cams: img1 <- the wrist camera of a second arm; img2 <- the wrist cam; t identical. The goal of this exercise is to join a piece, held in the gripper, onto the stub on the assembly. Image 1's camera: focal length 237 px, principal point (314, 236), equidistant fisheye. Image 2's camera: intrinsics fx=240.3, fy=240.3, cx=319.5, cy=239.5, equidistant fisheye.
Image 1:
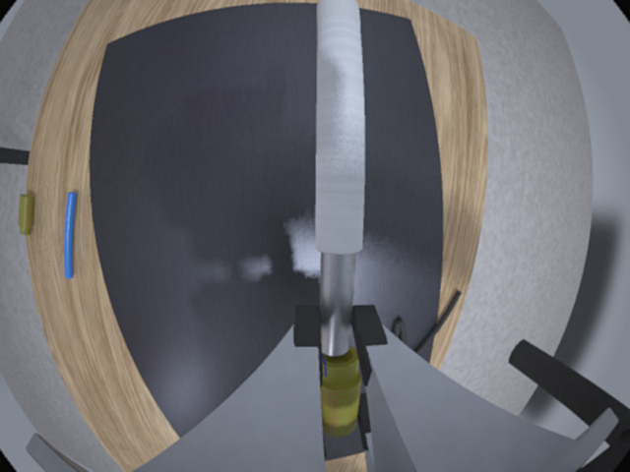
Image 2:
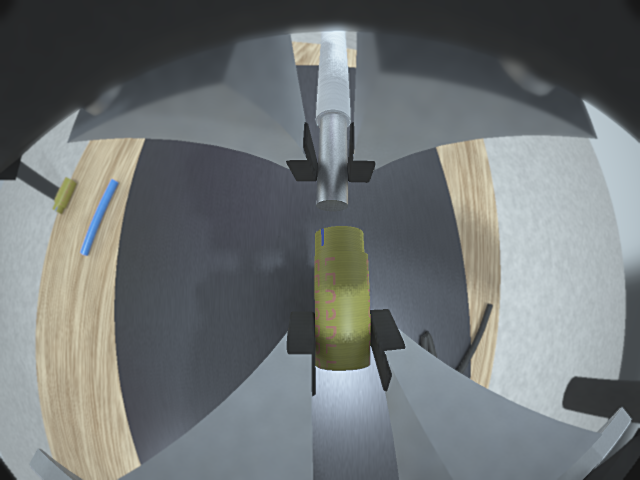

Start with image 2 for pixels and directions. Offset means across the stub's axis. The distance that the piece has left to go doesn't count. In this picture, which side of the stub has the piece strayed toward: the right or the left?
It has strayed toward the right.

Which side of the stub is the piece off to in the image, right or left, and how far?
Right, 3 mm

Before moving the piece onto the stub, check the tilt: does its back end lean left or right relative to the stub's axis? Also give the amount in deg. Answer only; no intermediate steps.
right, 3°

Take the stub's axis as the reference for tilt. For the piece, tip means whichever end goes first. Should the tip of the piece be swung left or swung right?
It should be swung right.

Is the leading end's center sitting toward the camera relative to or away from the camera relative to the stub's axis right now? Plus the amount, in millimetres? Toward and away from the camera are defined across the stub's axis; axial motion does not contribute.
away, 5 mm

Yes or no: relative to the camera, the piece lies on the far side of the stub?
Yes

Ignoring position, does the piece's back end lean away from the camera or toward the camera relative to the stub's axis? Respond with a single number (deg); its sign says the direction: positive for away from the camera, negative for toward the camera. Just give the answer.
-3

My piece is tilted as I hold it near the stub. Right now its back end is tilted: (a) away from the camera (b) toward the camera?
b
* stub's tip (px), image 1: (333, 346)
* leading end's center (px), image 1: (338, 354)
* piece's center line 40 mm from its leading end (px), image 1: (337, 413)
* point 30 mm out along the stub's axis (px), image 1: (330, 397)
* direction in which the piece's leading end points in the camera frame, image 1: [-0.04, -0.99, -0.15]
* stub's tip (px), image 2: (332, 206)
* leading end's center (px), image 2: (339, 233)
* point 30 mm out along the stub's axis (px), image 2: (329, 294)
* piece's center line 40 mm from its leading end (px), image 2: (341, 348)
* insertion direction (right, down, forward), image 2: [0.03, -0.97, 0.22]
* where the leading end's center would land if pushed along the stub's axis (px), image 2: (339, 210)
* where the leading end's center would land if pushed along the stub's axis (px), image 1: (339, 338)
